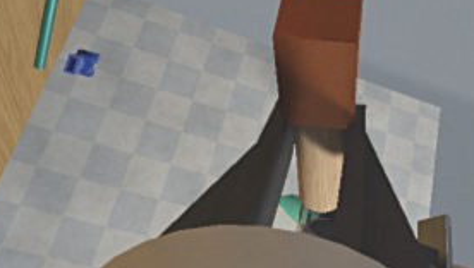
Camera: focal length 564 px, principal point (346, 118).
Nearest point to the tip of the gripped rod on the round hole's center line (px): (334, 203)
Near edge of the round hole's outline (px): (325, 237)
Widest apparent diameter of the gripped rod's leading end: 40 px
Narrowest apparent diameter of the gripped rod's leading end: 34 px
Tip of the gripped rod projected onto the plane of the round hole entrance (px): (318, 207)
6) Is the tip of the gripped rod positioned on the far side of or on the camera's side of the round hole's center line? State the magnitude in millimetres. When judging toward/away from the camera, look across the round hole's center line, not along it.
Far side, 2.8 mm
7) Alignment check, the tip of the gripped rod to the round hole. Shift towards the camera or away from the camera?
Towards
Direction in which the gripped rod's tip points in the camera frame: [-0.03, 0.62, 0.78]
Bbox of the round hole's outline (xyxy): [307, 197, 352, 238]
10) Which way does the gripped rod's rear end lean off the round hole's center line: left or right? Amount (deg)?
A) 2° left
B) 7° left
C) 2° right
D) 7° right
B
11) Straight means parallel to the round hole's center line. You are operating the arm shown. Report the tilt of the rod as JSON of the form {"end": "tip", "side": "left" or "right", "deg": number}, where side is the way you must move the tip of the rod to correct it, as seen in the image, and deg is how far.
{"end": "tip", "side": "left", "deg": 7}
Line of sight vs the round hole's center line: 29°
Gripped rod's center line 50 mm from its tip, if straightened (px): (343, 103)
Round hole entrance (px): (330, 217)
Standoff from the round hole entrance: 10.3 mm
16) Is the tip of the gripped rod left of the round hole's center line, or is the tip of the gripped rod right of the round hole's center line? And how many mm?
Left, 5.0 mm
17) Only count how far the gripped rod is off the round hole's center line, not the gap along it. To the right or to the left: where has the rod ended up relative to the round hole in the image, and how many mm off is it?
To the left, 5.0 mm
